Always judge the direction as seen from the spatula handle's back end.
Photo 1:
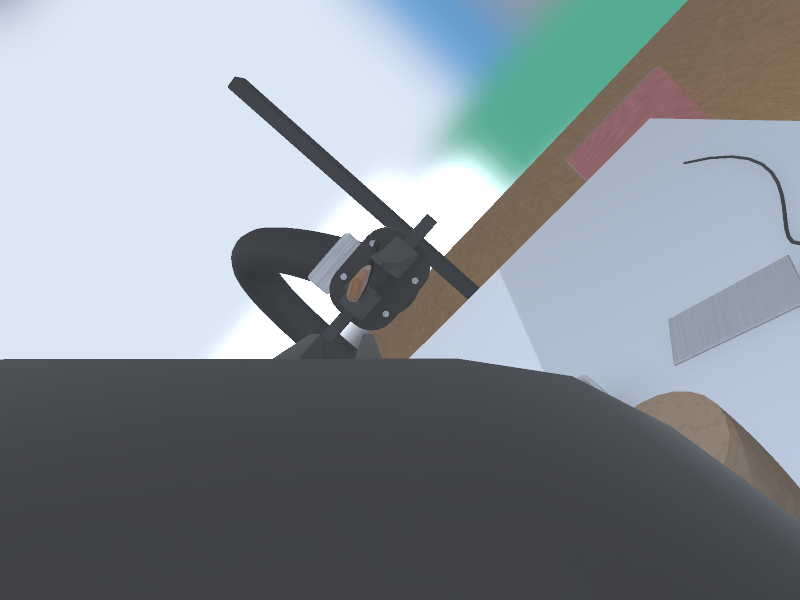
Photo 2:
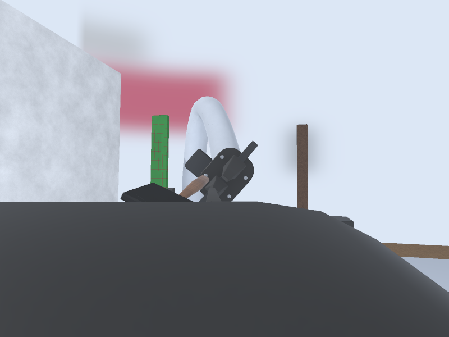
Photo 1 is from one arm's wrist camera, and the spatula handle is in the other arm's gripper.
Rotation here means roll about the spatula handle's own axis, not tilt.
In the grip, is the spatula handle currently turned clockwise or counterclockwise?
clockwise
